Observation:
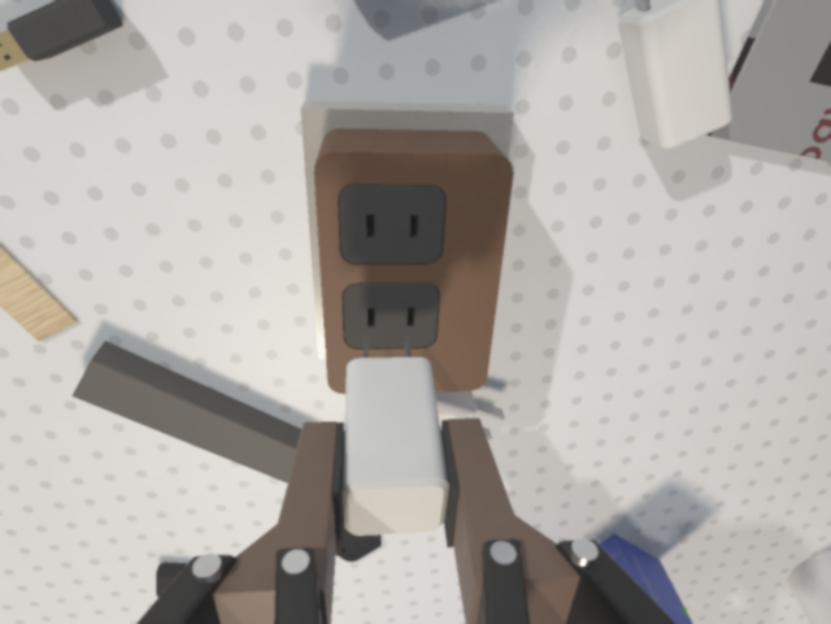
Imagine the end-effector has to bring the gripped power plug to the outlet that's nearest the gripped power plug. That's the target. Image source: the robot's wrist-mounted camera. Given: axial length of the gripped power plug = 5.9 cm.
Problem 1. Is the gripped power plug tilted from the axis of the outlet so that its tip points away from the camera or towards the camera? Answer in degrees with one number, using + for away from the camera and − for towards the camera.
-6

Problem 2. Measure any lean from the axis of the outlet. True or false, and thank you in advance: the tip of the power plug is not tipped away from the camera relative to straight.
True

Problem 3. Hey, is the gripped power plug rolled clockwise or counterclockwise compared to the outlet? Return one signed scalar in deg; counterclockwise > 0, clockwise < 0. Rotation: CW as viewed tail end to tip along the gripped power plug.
0

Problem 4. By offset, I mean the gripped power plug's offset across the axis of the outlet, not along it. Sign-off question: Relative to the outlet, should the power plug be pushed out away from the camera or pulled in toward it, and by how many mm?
In toward the camera, 5.1 mm

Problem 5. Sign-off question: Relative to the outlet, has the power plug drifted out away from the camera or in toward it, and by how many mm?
Out away from the camera, 5.1 mm
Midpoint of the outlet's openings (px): (391, 317)
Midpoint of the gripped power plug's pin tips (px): (386, 342)
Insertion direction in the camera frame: [-0.08, -0.51, 0.86]
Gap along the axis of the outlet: 0.66 cm
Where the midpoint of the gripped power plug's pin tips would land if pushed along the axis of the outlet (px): (385, 331)
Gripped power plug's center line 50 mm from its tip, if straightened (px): (393, 462)
